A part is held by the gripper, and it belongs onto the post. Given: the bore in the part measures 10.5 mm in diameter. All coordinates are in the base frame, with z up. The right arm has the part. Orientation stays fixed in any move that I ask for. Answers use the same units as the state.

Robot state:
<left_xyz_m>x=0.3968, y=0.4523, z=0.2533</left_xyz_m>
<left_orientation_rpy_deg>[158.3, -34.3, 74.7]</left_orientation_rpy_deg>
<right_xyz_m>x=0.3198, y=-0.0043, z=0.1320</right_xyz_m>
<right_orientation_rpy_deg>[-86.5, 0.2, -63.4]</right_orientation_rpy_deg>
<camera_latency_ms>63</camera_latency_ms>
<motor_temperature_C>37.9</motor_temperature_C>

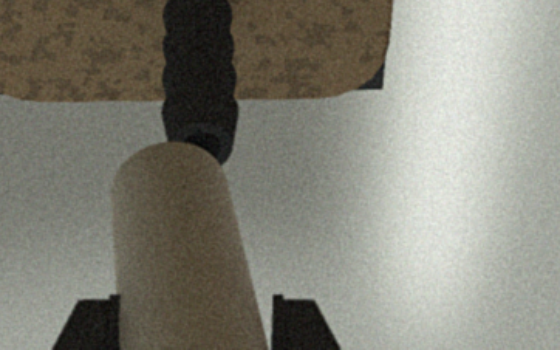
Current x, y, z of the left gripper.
x=0.3968, y=0.4523, z=0.2533
